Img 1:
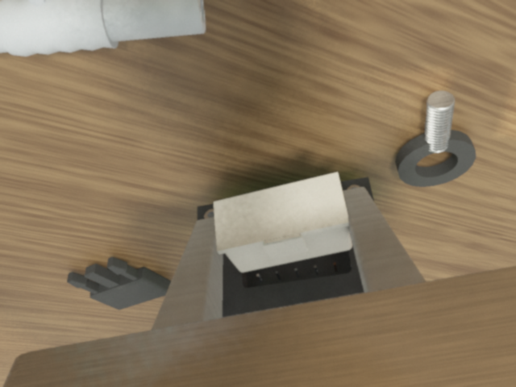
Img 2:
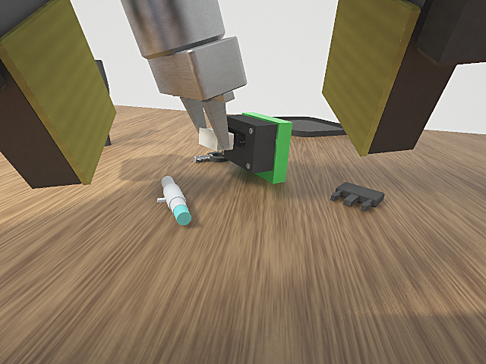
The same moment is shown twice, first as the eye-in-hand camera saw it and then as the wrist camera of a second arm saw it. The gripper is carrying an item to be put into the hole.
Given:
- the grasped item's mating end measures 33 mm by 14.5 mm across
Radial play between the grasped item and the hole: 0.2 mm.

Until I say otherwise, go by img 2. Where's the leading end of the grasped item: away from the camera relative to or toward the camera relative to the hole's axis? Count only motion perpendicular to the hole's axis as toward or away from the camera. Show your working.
Img 2: leading end at (223, 138), hole at (235, 137)
Img 1: leading end at (291, 238), hole at (294, 258)
Let g be the gap along the axis, d the offset away from img 2's camera, and s the offset downward in img 2
s ≈ -0.1 mm
In img 2 it looks 11.1 mm out along the axis: 0.86 g + 0.5 d = 11.1
In img 1 it looks 1.2 mm across the axis (right is positive): 1.0 d - 0.05 s = 1.2
Solving: g = 12.2 mm, d = 1.2 mm
Answer: away
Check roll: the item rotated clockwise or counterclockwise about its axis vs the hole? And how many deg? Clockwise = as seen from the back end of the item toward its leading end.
counterclockwise, 2 deg
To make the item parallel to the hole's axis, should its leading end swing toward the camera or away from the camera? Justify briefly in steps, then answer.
If it were straight, the item would be seen about 62° from end-on
It's seen about 58° from end-on
Its back end leans 62 - 58 = 4° toward the camera, so its leading end points away from the camera
Answer: toward
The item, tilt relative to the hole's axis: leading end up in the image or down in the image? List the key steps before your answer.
Leading end at (223, 138)
10 mm back along its center line: (214, 138)
If it were straight, that would be at (214, 139)
The difference has a component of 0.4 px up in the image
At about 1.11 px/mm, that's 0.4 / 1.11 = 0.4 mm
Its back end leans asin(0.4 / 10) = 2° that way, so its leading end points down in the image
Answer: down
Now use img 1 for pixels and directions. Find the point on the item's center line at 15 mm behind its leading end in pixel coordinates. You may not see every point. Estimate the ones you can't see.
(279, 215)
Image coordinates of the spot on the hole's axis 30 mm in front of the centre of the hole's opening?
(276, 207)
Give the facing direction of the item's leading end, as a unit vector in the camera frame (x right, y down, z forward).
[0.26, 0.49, 0.83]
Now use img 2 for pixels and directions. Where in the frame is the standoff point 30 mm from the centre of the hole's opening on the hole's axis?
(207, 139)
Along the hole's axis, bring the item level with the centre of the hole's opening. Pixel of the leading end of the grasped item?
(235, 137)
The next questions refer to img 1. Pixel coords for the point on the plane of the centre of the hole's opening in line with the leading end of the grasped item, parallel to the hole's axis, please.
(297, 257)
